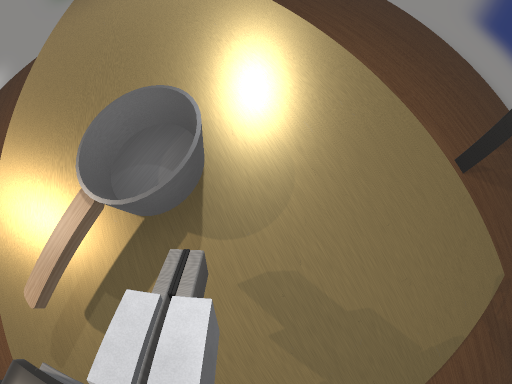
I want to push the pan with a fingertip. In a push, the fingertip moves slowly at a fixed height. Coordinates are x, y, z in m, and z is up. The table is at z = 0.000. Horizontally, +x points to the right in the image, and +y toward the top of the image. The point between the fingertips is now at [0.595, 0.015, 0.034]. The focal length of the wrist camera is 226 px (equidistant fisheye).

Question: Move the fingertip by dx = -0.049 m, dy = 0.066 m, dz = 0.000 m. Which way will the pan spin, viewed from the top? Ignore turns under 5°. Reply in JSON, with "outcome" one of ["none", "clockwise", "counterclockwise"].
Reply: {"outcome": "none"}

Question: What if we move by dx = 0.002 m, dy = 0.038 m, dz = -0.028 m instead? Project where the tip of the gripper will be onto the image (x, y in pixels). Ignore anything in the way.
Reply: [205, 217]

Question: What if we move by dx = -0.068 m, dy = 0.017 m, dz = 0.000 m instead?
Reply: [108, 230]
